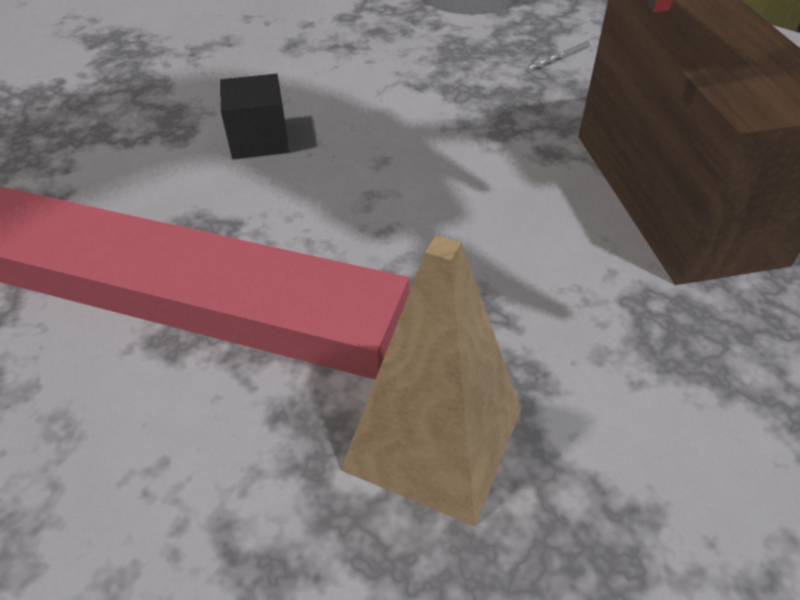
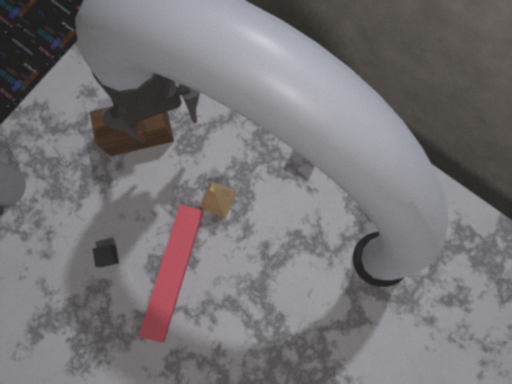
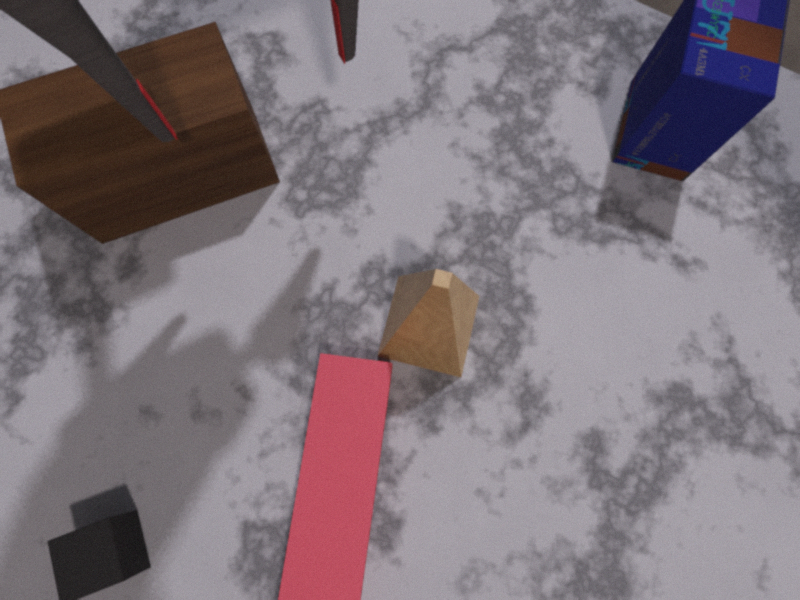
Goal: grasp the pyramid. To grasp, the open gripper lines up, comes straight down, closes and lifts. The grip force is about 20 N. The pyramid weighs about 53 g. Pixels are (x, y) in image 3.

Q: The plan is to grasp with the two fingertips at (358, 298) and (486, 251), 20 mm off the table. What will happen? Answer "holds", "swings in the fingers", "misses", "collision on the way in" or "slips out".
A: slips out
